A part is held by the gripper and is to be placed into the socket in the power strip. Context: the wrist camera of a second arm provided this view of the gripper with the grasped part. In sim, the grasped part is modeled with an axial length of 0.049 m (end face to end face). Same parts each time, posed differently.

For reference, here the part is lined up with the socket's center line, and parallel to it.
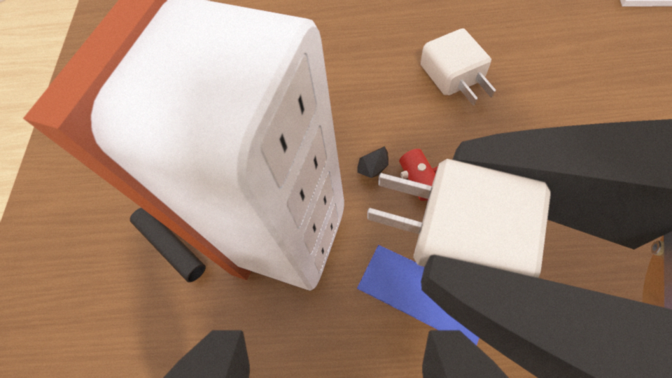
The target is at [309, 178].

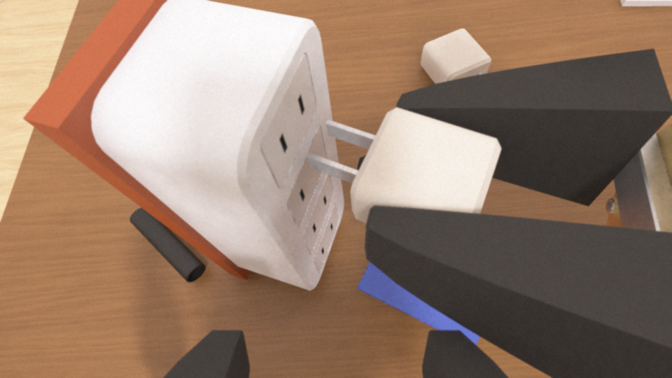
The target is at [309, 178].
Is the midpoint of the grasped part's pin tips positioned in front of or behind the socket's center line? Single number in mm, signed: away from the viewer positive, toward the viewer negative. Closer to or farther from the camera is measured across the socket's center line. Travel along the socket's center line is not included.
-10.9

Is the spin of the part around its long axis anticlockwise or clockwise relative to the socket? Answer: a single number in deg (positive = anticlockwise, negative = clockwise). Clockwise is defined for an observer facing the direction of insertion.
-1

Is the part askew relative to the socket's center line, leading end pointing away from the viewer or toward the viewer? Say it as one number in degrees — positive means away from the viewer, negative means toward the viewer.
3

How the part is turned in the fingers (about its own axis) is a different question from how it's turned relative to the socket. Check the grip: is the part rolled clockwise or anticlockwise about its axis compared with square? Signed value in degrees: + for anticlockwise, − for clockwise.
9

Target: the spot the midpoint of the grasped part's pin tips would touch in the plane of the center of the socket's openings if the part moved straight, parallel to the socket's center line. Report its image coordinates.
[308, 140]

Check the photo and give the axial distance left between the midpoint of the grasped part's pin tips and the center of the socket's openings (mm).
3.1 mm

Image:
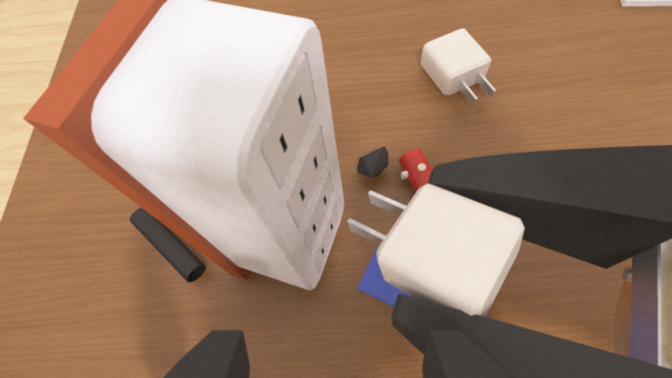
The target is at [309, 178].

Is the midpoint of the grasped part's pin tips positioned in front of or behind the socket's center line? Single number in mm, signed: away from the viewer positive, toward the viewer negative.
9.1

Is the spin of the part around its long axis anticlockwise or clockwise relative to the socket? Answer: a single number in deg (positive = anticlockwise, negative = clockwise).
-5

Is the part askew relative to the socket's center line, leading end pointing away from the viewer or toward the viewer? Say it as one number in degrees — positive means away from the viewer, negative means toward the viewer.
20

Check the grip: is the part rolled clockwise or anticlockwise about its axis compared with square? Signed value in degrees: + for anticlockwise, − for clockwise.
-7

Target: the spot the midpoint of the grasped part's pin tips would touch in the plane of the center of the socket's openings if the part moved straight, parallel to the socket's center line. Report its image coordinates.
[311, 196]

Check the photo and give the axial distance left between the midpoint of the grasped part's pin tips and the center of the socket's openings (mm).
18.1 mm

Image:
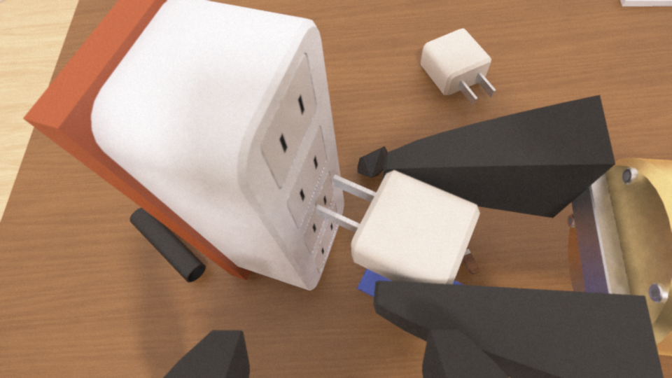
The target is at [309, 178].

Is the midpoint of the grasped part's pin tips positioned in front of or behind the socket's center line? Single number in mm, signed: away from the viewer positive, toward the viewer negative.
8.3

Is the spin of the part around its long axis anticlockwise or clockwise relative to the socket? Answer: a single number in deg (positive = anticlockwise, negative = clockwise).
0

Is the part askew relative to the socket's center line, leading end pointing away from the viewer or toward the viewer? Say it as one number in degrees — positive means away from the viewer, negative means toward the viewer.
2

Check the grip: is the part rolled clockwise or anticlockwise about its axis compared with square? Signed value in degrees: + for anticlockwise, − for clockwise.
1

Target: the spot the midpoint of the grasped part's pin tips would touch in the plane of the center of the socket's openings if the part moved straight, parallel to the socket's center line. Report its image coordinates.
[312, 190]

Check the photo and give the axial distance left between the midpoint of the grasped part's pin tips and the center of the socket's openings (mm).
4.8 mm

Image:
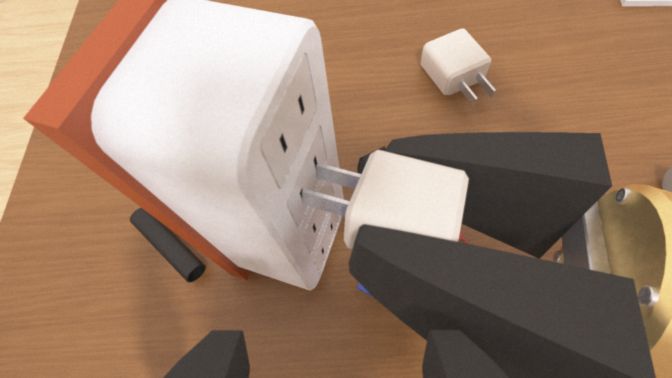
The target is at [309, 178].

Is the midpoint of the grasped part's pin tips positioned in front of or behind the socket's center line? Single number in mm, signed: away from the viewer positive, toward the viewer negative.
1.3

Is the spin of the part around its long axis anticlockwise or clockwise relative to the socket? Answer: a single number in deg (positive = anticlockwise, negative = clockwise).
-17

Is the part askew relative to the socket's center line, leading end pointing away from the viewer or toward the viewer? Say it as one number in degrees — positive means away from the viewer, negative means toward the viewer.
0

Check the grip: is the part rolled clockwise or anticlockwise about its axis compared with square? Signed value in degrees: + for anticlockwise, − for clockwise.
0

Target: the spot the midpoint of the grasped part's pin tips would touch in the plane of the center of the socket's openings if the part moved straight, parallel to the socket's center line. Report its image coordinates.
[309, 182]

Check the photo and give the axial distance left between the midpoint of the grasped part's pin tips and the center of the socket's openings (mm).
0.1 mm

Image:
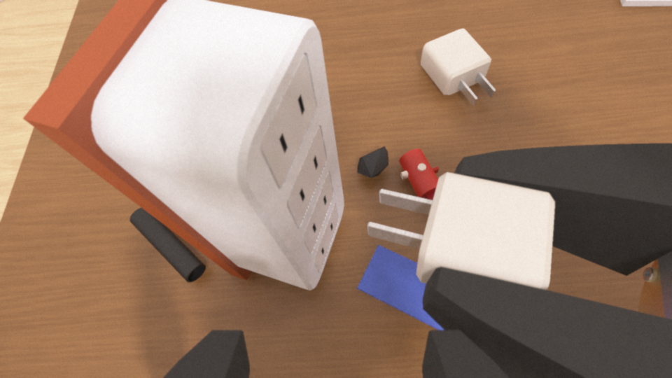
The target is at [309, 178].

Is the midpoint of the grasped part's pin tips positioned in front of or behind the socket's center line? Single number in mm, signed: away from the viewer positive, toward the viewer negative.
-1.3

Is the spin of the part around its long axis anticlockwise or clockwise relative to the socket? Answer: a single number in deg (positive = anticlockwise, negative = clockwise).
-8

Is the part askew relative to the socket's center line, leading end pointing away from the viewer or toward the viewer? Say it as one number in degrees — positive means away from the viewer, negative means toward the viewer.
5

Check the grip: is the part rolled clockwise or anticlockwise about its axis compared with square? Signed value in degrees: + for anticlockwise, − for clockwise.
0

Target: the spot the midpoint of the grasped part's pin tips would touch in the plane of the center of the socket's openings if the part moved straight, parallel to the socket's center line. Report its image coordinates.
[304, 192]

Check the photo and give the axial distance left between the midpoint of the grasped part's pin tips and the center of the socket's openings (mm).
24.0 mm

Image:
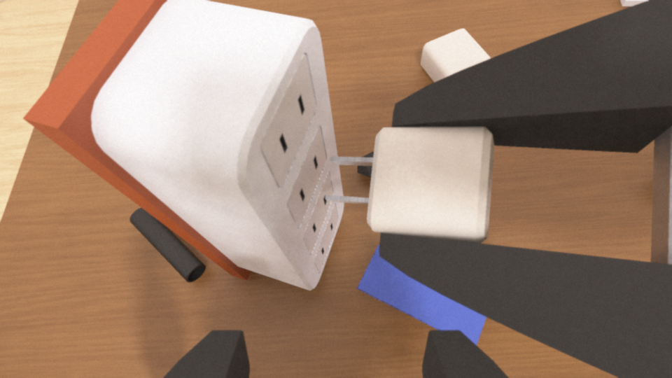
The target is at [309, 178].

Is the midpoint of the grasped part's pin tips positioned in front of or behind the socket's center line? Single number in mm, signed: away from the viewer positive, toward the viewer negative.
1.2

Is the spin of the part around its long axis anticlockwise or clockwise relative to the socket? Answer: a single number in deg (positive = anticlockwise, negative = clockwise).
21

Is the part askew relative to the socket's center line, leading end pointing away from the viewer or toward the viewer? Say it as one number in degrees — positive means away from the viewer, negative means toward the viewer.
13

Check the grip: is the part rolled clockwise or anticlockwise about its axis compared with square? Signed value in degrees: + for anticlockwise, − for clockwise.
0

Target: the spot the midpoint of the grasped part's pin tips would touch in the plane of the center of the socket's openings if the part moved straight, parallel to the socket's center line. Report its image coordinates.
[311, 174]

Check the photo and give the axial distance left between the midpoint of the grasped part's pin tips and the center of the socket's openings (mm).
7.0 mm

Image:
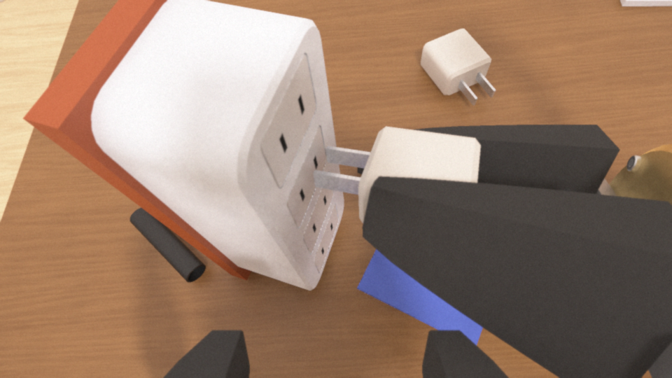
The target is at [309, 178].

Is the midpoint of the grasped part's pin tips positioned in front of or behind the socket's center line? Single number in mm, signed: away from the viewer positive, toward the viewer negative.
2.0

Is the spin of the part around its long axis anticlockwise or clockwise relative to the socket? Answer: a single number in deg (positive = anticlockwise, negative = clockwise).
-18

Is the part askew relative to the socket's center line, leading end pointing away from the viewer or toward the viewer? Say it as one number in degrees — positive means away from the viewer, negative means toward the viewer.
3

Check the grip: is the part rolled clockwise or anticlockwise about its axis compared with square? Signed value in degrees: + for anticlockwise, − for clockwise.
18

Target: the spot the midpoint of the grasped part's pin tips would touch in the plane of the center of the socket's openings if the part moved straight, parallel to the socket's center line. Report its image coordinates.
[314, 164]

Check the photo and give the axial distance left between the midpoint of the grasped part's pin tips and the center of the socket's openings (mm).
2.2 mm
